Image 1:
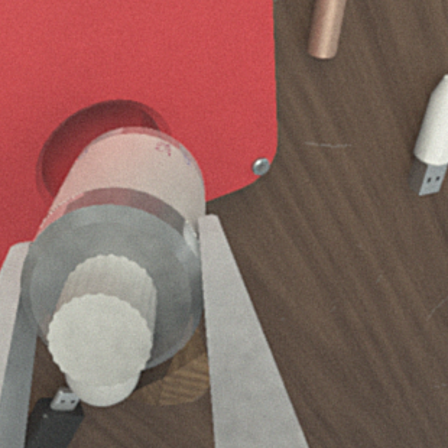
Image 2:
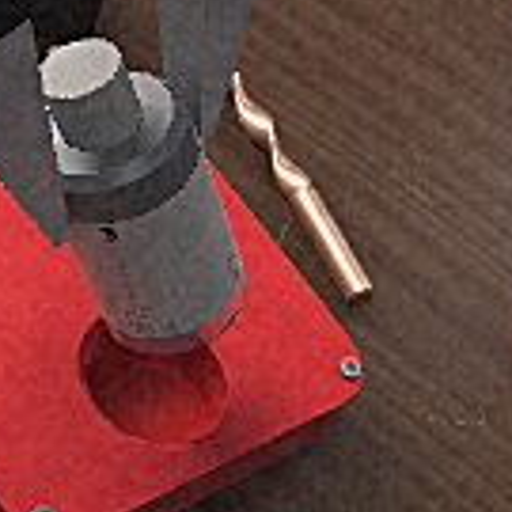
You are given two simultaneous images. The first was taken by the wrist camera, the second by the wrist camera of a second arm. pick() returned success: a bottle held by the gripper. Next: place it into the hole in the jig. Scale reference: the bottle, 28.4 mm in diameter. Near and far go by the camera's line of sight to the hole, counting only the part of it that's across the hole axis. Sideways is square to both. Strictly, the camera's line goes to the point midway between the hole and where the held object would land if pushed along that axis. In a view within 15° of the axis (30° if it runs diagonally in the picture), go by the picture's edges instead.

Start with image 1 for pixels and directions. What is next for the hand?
Tilt the bottle's back end 15.3 degrees right and 27.3 degrees away from the camera, pivoting on its leading end. Shift the bottle 3 mm left and 4 mm away from the camera. Then slide it straight in.
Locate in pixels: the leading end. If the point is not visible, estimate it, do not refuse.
(137, 189)
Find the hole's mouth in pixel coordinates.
(106, 163)
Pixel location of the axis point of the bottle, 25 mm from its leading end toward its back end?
(125, 237)
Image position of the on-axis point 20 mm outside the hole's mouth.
(137, 214)
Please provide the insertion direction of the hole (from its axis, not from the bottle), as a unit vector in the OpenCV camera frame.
[-0.37, -0.50, 0.78]
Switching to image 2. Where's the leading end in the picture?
(176, 301)
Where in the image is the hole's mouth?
(159, 373)
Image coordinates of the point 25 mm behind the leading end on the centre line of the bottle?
(140, 212)
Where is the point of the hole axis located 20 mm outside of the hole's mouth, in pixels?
(188, 317)
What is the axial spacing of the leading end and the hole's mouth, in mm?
18 mm
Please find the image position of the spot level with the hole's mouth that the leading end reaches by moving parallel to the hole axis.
(151, 352)
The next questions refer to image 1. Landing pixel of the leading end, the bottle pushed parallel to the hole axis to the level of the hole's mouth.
(108, 145)
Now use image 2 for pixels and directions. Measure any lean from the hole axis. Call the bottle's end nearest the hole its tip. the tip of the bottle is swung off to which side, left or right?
right
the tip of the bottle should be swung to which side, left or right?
left
